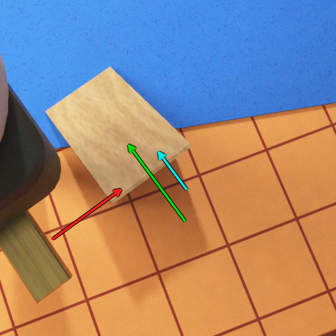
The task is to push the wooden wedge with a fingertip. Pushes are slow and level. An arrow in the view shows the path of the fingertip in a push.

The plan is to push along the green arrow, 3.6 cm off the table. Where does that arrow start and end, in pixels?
From (184, 220) to (129, 145)

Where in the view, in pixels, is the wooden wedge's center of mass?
(121, 143)

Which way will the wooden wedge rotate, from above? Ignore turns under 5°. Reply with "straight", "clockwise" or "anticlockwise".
straight
